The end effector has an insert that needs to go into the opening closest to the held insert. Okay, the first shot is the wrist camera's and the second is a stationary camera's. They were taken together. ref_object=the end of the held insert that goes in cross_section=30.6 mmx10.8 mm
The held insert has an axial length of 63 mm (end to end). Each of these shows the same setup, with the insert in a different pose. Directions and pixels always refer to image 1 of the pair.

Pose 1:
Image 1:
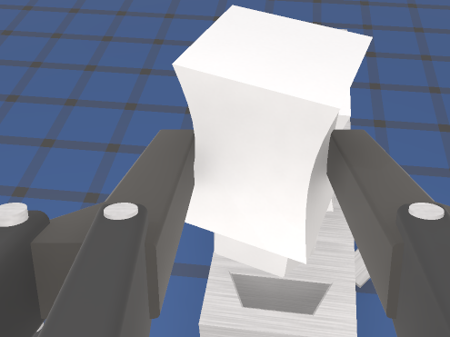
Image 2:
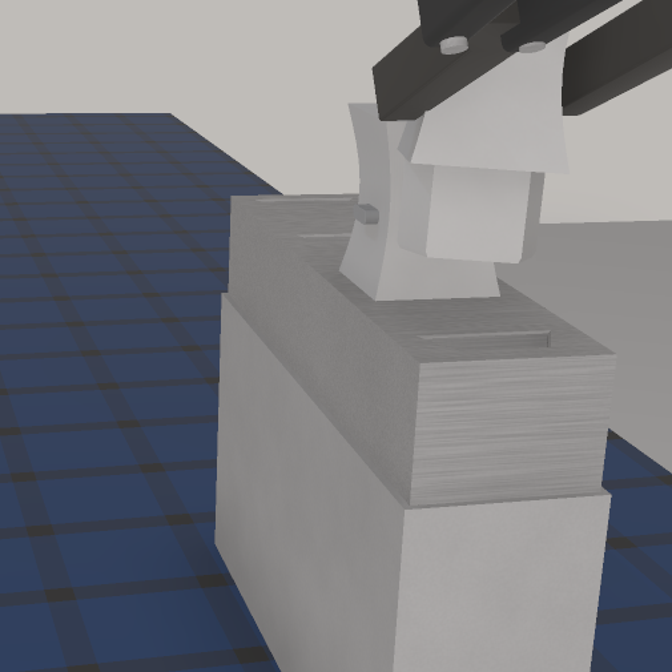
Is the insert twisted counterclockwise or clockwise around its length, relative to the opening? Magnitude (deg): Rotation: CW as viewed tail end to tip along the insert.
clockwise, 14 deg
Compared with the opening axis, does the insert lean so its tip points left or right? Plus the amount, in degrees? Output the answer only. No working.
left, 3 deg
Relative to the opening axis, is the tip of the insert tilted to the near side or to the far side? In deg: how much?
near side, 3 deg
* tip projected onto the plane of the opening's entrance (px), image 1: (254, 289)

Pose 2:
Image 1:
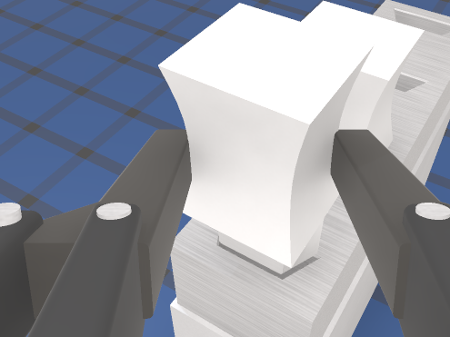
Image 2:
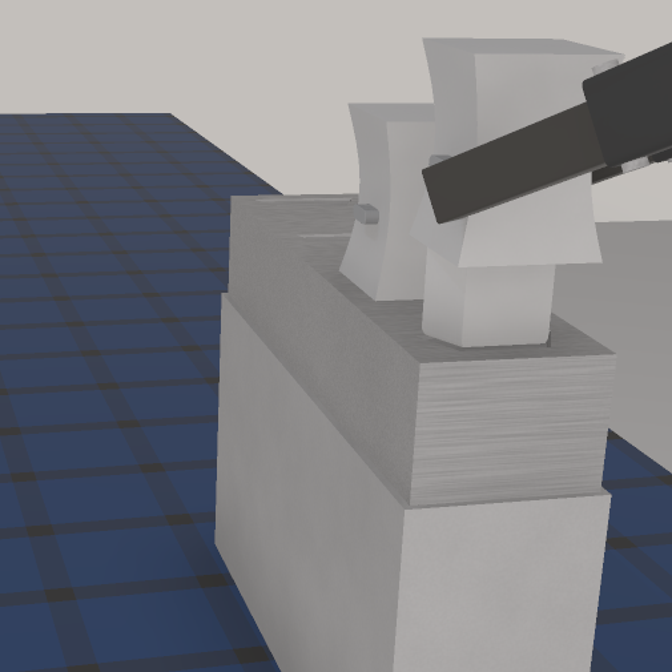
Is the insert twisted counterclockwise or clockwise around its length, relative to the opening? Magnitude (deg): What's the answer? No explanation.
0 deg
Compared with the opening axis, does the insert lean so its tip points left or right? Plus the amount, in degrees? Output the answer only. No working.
0 deg
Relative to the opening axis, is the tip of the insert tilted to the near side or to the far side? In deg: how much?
0 deg
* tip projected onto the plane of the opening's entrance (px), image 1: (259, 246)

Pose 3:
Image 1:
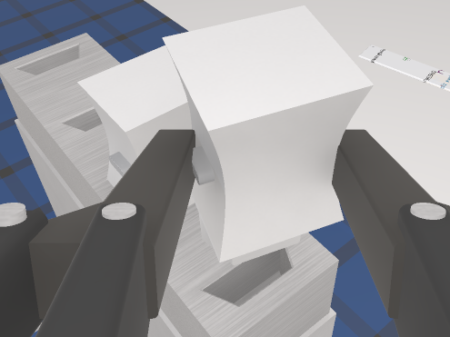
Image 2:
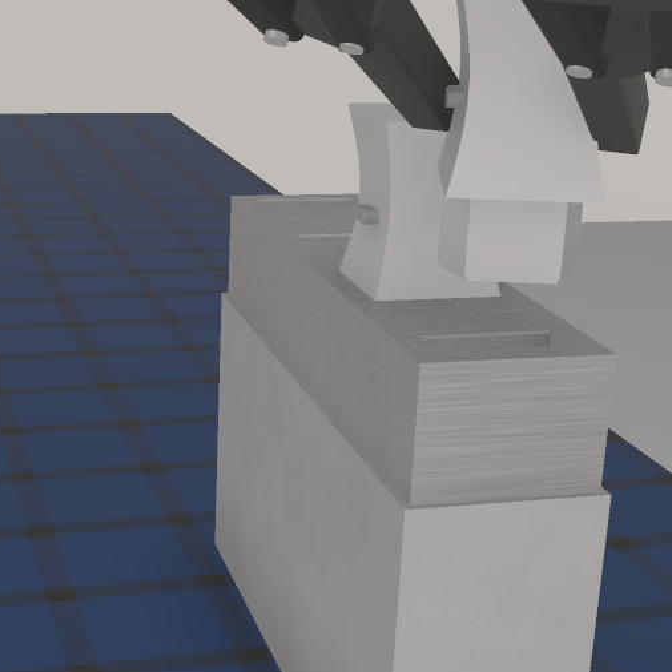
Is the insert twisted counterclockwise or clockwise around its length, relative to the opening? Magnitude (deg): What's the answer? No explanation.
clockwise, 17 deg
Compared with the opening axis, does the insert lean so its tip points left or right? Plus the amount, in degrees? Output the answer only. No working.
left, 1 deg
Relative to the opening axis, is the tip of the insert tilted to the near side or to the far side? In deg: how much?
far side, 3 deg
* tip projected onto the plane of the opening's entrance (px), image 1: (259, 268)
